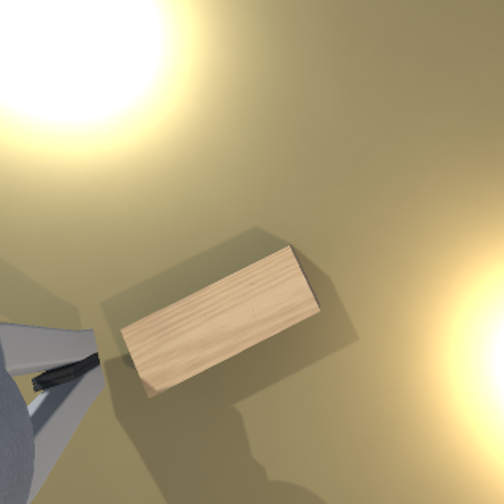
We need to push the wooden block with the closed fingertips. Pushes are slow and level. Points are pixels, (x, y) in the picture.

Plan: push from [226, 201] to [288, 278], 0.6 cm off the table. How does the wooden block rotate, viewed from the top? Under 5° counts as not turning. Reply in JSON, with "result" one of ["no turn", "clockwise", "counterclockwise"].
{"result": "clockwise"}
